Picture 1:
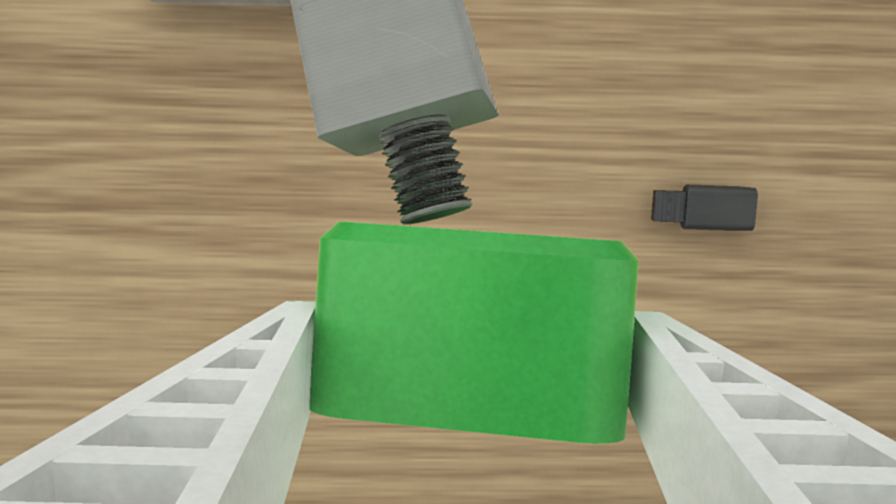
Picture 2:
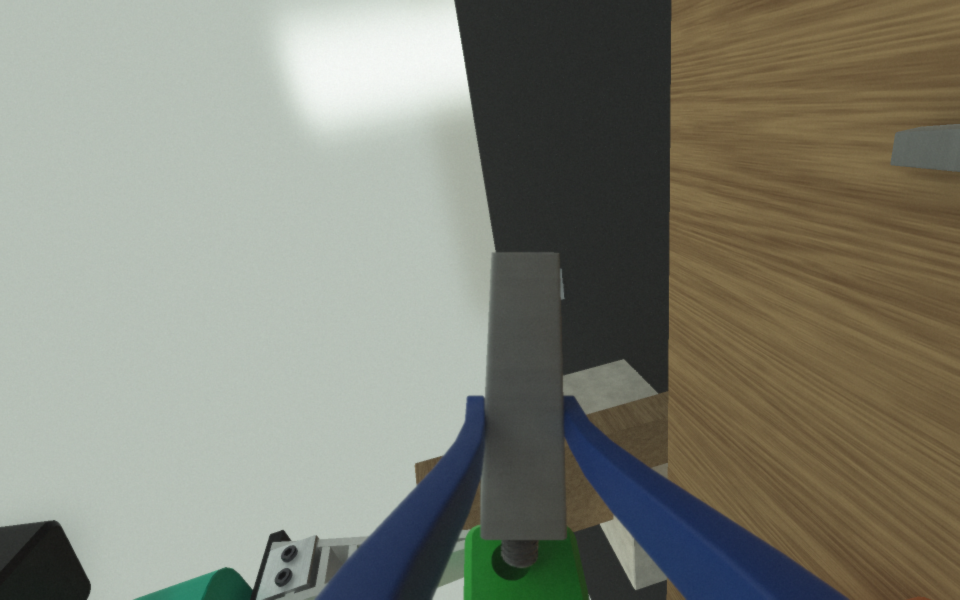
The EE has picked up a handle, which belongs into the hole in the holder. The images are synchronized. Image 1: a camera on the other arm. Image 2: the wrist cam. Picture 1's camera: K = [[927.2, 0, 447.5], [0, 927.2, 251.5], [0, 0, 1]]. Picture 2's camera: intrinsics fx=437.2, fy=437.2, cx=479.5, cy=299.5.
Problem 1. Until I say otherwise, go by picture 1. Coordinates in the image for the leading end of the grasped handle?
[437, 215]

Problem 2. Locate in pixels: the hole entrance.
[435, 227]

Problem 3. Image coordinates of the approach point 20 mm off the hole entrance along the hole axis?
[446, 69]

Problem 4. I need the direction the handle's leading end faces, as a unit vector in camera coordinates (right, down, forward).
[0.25, 0.97, -0.06]

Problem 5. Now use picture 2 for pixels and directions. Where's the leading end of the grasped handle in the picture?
[519, 555]

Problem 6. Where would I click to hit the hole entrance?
[511, 560]

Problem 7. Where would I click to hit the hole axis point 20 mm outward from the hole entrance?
[511, 509]

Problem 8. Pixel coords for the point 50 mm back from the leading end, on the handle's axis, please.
[522, 373]

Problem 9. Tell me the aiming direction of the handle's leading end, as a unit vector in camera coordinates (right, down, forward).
[0.00, 0.99, 0.12]

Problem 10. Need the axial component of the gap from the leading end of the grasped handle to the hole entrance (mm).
1.6 mm

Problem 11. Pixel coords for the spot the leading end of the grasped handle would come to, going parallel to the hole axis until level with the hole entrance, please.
[519, 559]

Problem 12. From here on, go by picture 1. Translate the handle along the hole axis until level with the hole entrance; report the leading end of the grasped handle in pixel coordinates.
[436, 228]

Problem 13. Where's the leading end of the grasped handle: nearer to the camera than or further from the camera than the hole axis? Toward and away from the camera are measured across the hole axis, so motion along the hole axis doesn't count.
further

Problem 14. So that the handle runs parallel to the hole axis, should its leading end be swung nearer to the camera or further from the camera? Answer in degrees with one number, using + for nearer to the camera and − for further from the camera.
-5

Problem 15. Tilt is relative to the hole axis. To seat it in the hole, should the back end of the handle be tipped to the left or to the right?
right

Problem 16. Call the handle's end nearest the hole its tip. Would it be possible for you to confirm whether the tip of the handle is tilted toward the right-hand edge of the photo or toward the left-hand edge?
It is tilted toward the right-hand edge.

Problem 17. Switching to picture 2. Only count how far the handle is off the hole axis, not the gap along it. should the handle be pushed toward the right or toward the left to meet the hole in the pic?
toward the left

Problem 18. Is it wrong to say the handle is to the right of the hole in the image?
No

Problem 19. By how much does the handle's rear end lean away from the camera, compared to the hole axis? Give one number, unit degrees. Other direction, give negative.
19

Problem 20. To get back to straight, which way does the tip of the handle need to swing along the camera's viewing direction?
Away from the camera
